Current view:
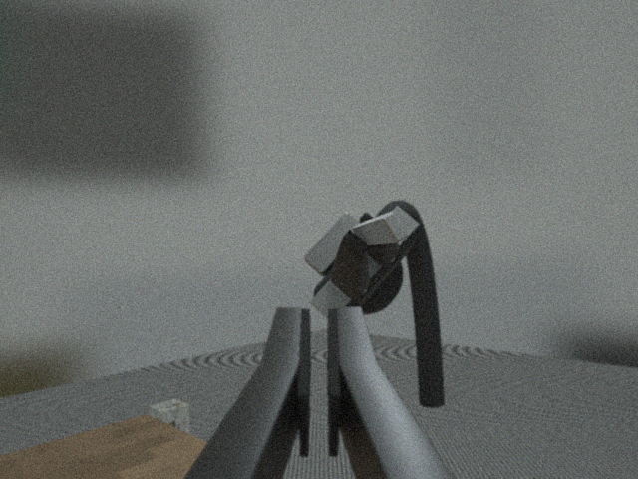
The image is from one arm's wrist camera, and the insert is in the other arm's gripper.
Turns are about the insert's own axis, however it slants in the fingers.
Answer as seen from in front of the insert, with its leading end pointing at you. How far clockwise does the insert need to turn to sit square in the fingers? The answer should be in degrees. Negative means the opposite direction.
-14.8

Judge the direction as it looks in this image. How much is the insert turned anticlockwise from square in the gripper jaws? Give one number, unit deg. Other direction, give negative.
-14.8
